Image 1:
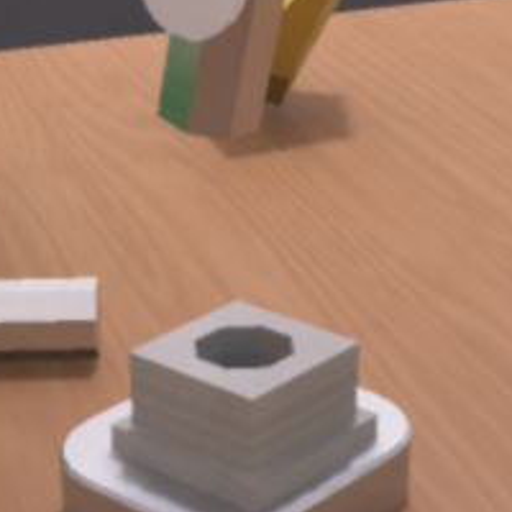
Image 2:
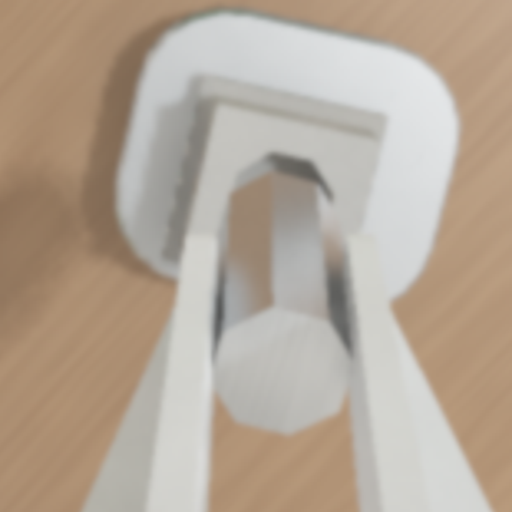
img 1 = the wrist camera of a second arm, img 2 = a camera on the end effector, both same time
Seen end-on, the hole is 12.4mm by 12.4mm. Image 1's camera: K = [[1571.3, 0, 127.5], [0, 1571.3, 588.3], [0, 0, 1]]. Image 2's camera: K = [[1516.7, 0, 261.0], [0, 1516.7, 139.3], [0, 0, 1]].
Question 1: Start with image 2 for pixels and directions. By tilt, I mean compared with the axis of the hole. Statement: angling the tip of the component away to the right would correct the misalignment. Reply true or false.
false
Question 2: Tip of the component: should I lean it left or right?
Left.
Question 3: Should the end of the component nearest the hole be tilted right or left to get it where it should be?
left
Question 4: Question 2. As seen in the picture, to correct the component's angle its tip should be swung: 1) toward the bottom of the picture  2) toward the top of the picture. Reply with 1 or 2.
1
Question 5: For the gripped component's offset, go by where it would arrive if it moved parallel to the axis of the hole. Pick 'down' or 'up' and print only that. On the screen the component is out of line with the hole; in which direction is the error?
up
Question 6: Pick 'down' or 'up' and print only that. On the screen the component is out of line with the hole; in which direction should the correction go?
down
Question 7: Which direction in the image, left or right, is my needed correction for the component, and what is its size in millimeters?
Right, 2 mm
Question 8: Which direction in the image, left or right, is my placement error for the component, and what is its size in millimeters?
Left, 2 mm
